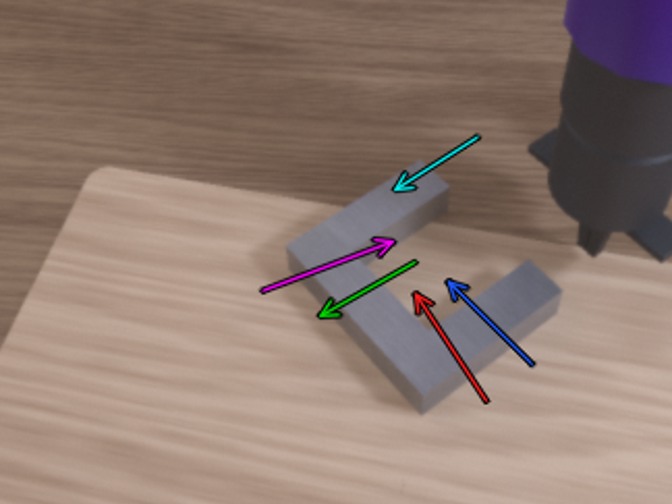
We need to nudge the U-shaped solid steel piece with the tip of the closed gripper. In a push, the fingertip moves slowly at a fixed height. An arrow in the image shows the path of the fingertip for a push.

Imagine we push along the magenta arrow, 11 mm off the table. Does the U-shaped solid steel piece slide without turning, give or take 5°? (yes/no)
no
